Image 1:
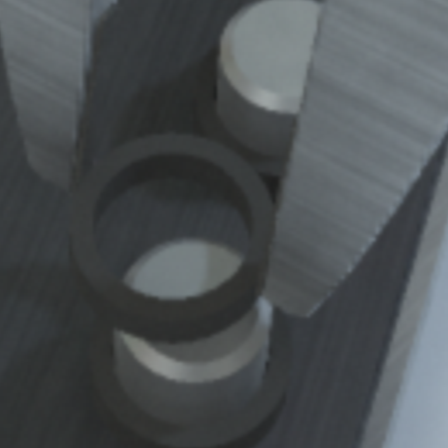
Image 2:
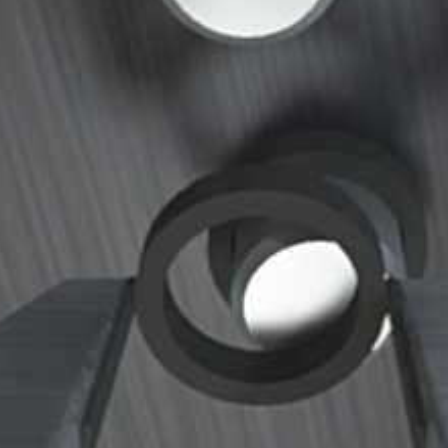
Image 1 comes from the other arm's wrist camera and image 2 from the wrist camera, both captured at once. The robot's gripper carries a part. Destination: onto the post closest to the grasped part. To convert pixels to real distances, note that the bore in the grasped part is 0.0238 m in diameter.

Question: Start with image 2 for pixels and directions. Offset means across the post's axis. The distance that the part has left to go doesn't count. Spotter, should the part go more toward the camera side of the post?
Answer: No
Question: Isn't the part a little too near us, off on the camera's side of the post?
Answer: Yes
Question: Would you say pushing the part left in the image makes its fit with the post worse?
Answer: Yes
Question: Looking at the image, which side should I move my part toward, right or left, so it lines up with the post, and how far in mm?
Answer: Right, 7.3 mm
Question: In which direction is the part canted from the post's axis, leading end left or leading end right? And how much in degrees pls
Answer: 0°
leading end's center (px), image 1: [171, 248]
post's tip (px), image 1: [194, 301]
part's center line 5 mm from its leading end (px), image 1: [172, 230]
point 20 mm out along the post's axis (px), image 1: [200, 227]
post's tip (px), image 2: [320, 307]
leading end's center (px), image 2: [262, 271]
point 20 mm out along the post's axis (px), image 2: [323, 409]
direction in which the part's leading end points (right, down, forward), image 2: [-0.03, -0.38, 0.93]
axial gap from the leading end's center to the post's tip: 0.2 mm
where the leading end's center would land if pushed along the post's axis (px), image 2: [262, 270]
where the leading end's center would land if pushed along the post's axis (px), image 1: [171, 249]
